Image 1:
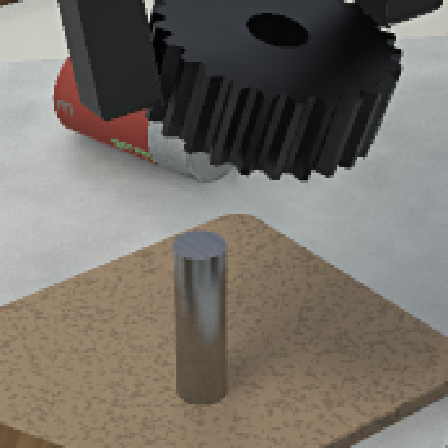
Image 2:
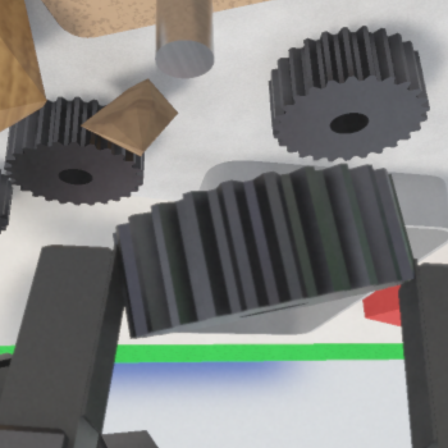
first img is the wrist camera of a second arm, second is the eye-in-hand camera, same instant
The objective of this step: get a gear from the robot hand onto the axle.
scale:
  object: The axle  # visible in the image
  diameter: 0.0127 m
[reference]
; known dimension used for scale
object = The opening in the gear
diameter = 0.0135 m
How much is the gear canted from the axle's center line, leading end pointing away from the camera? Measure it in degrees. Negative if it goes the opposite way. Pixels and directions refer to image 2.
-12
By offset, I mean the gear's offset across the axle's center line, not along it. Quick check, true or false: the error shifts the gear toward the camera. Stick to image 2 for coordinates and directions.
False
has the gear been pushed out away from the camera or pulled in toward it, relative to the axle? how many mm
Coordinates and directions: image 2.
pushed out away from the camera, 2.4 mm
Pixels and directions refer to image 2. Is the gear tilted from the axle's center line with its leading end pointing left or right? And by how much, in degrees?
9° left
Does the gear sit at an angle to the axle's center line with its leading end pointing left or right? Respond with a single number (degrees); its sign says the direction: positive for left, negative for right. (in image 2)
9
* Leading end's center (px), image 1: [254, 104]
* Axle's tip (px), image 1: [199, 244]
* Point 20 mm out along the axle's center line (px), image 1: [198, 170]
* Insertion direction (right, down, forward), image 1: [0.08, 0.84, 0.53]
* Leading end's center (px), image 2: [251, 211]
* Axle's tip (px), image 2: [184, 60]
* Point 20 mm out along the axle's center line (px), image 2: [185, 140]
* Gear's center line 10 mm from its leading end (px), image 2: [262, 261]
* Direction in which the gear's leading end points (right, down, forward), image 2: [-0.20, -0.96, 0.20]
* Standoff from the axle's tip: 35.0 mm
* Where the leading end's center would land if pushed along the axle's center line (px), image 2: [243, 65]
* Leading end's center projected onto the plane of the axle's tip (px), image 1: [252, 237]
